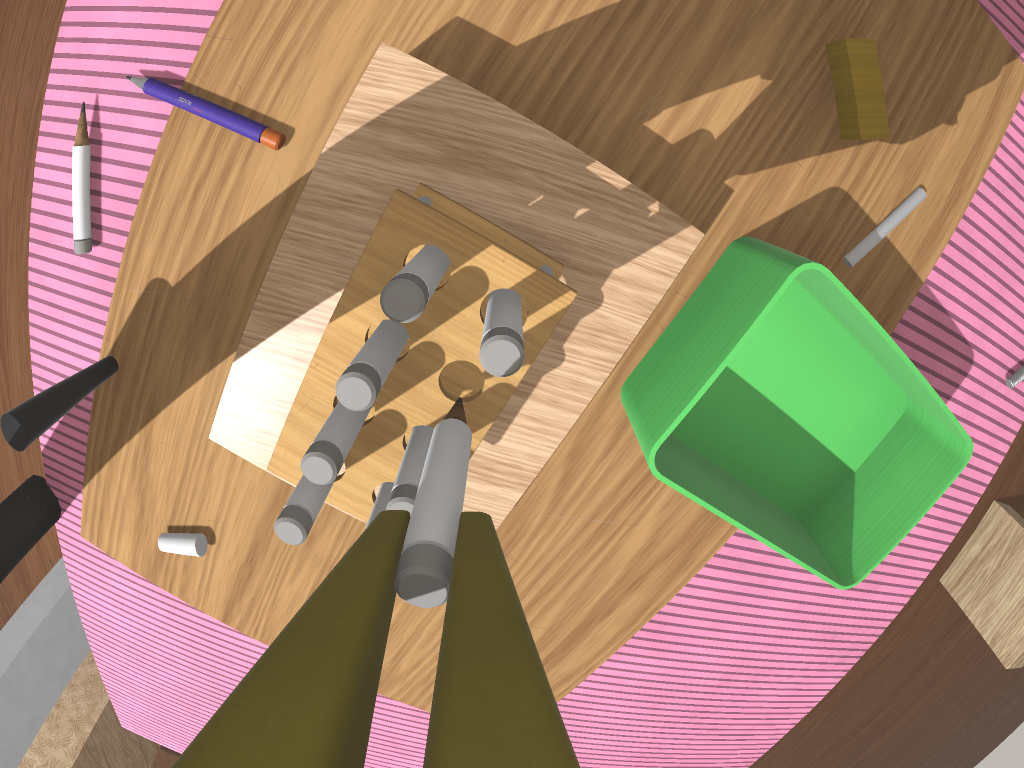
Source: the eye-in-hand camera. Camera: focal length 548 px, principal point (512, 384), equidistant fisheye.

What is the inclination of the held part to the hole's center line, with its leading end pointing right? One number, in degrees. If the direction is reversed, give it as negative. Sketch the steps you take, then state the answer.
Leading end at (460, 398)
50 mm back along its center line: (442, 485)
If it were straight, that would be at (442, 485)
The difference has a component of 0.0 px left
At about 4.16 px/mm, that's 0.0 / 4.16 = 0.0 mm
Its back end leans asin(0.0 / 50) = 0° that way
Answer: 0
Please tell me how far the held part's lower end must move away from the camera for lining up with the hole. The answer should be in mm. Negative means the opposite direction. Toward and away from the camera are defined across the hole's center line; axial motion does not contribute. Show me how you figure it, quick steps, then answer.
Leading end at (460, 398), hole at (461, 381)
Gap along the axis ≈ 7.0 mm
Pushed straight in, it lands at (461, 390)
Its miss has a component of 7.9 px away from the camera
Scale that way ≈ 2.76 px/mm
Offset = 7.9 / 2.76 = 2.9 mm
Answer: -2.9
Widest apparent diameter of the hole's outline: 46 px
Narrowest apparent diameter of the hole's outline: 42 px
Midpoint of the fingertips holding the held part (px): (435, 518)
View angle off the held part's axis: 25 deg
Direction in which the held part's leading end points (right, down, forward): [0.00, -0.39, 0.92]
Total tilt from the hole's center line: 0 deg
